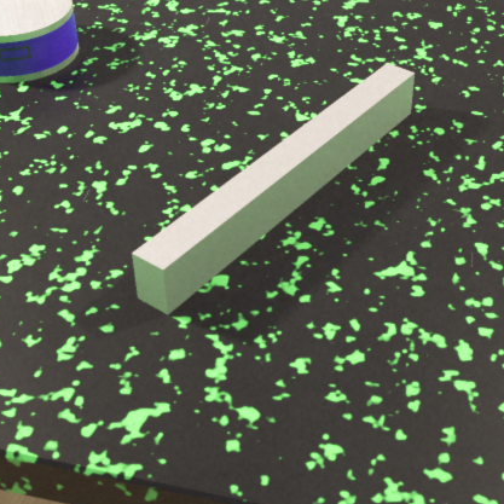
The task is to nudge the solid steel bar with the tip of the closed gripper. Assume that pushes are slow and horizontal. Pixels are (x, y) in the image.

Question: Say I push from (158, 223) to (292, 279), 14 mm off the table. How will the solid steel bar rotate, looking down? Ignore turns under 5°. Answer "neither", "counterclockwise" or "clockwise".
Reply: counterclockwise
